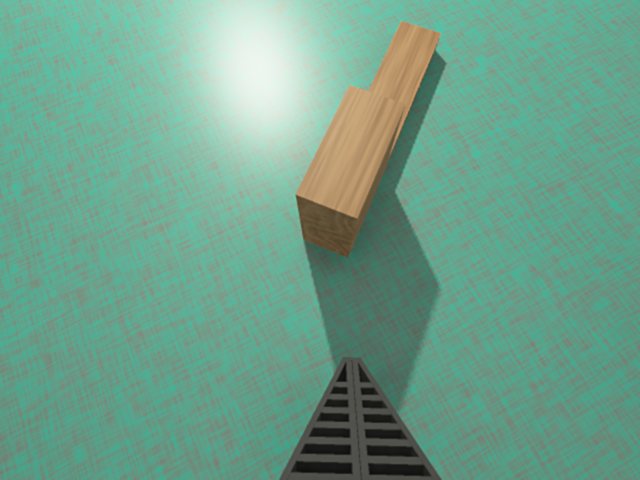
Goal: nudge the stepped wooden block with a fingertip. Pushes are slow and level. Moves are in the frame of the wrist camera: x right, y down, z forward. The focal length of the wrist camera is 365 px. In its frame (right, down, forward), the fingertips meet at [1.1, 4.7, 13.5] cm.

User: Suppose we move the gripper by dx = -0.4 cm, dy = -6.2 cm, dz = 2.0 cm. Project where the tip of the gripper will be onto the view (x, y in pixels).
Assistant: [336, 206]

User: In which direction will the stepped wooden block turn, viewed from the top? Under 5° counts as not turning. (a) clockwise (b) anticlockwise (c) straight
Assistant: c
